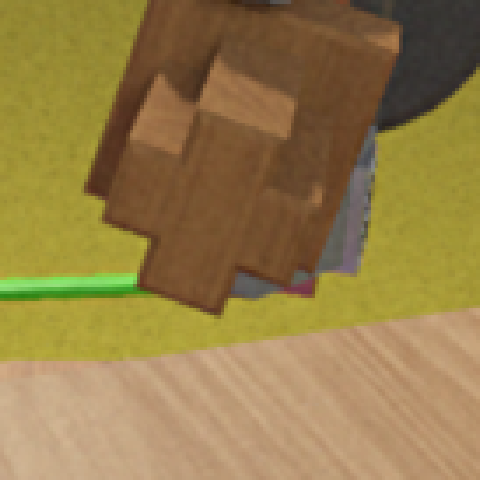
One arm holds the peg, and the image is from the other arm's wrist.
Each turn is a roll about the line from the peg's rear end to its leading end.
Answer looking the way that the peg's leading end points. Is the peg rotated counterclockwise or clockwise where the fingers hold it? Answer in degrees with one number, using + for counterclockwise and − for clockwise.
13
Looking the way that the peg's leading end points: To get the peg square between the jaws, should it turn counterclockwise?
No
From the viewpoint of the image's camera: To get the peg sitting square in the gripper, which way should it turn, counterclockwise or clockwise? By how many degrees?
13 degrees counterclockwise
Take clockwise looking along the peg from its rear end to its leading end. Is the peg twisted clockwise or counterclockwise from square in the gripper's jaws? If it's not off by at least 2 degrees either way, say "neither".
Counterclockwise
